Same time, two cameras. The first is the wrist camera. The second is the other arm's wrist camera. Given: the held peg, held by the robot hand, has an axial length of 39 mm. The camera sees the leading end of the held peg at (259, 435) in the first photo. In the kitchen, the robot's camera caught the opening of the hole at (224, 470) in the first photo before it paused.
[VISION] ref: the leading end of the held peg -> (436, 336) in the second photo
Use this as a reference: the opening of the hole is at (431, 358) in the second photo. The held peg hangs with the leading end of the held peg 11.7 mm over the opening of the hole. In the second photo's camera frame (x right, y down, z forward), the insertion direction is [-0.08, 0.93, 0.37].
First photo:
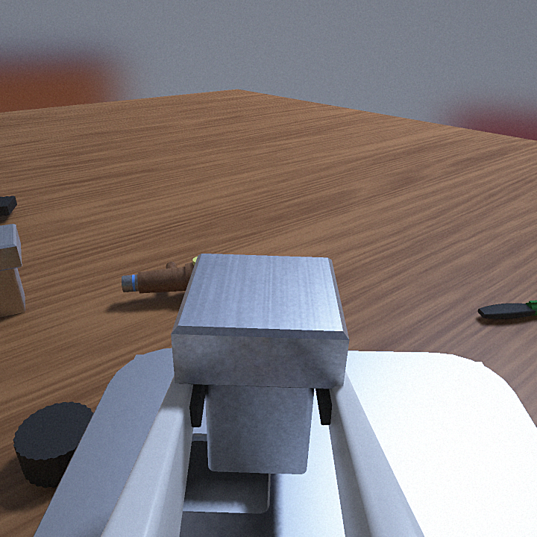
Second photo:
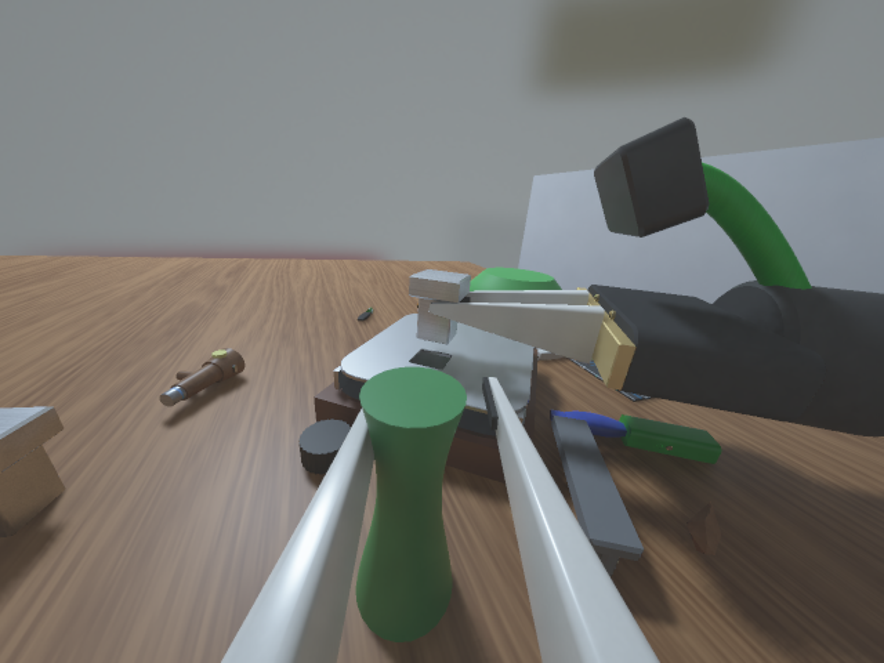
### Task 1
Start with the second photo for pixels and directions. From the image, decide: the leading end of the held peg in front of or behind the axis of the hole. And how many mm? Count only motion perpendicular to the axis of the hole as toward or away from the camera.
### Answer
8.0 mm behind
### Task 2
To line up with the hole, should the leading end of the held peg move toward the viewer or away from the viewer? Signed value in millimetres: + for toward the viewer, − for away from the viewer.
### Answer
8.0
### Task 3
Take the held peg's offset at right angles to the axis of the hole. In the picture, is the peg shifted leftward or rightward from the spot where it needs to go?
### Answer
It's shifted rightward.
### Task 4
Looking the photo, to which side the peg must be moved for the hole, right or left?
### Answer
Left
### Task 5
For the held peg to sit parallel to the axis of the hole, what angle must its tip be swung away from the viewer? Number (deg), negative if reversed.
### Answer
1
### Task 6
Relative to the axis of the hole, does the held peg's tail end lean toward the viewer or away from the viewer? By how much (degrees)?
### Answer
1° away
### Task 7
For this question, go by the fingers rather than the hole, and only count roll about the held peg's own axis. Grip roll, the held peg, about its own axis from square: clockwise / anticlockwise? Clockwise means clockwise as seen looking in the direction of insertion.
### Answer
Clockwise
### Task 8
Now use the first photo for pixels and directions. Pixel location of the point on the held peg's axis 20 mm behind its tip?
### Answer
(260, 365)
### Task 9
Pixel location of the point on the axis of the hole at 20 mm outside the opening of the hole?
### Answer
(220, 407)
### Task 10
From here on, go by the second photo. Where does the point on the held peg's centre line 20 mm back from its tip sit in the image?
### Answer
(439, 305)
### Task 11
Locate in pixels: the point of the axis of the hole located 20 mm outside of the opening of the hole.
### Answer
(433, 328)
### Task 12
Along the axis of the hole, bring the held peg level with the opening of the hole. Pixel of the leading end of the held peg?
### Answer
(435, 353)
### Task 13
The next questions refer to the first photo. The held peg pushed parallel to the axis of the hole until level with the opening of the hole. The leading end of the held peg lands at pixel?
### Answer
(259, 471)
